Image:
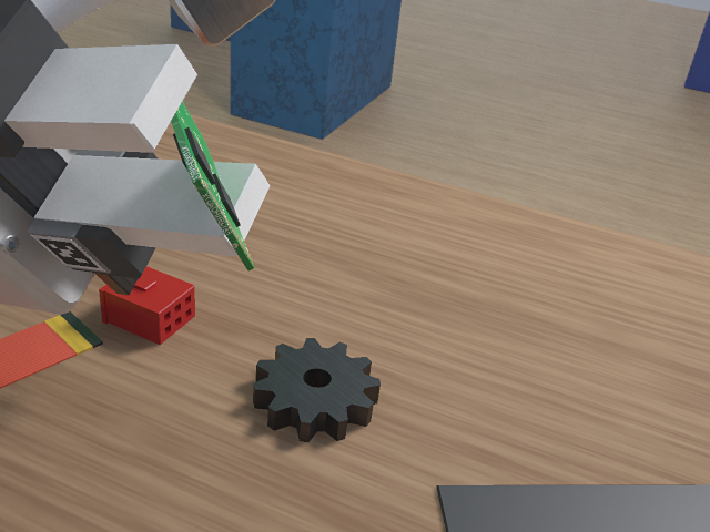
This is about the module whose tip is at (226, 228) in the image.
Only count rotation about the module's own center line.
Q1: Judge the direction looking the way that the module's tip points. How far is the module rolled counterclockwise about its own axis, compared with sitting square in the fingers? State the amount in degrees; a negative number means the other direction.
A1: 5
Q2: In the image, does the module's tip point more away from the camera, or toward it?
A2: Toward
